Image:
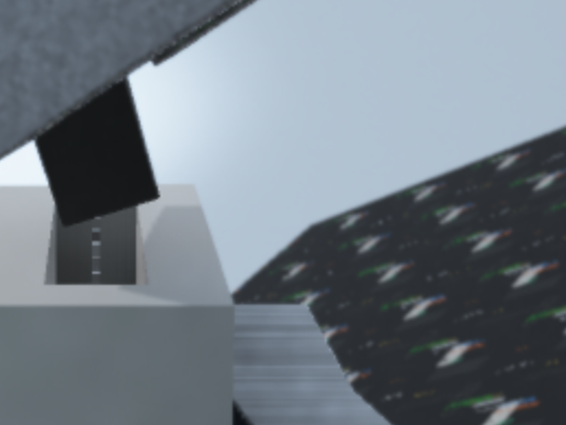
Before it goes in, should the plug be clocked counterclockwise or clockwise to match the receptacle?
clockwise
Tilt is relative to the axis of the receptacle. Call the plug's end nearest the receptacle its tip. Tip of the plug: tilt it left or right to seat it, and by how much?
Left by 16.5°
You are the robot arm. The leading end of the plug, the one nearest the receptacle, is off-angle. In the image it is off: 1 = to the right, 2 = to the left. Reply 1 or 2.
1
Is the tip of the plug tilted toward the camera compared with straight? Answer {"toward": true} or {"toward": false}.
{"toward": false}
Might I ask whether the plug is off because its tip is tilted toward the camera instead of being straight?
No
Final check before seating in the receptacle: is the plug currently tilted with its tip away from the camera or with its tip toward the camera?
It is tilted with its tip 13.9° away from the camera.
